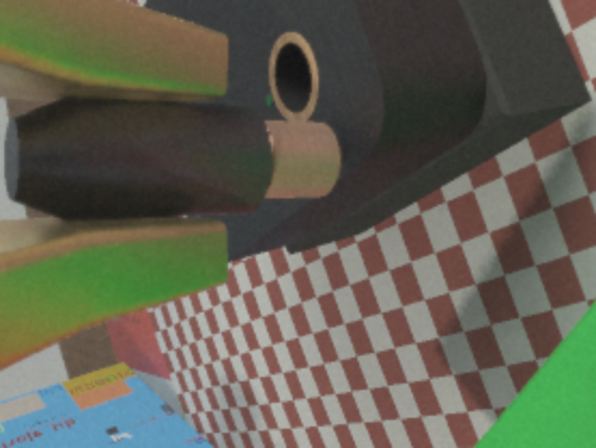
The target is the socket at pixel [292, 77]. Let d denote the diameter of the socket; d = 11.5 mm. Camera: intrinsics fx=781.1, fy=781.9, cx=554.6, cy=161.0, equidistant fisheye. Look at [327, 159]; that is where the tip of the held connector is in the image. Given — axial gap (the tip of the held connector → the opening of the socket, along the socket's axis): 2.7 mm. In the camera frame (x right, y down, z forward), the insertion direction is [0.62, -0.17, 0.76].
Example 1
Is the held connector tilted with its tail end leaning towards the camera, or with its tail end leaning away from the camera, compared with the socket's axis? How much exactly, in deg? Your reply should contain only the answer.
1° towards
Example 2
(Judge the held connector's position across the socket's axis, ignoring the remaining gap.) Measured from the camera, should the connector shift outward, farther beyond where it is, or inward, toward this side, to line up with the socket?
Outward
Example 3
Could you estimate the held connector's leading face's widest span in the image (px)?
51
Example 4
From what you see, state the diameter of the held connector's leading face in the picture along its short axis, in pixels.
28
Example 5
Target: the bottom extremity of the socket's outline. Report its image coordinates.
[298, 113]
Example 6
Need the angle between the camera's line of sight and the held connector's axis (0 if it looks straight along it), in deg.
56
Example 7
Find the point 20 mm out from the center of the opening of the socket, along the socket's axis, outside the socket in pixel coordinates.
[180, 93]
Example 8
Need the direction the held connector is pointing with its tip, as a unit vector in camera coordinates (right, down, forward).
[0.63, 0.00, 0.78]
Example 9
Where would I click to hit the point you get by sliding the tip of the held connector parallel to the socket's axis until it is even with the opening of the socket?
[342, 156]
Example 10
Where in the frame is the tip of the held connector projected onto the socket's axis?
[278, 79]
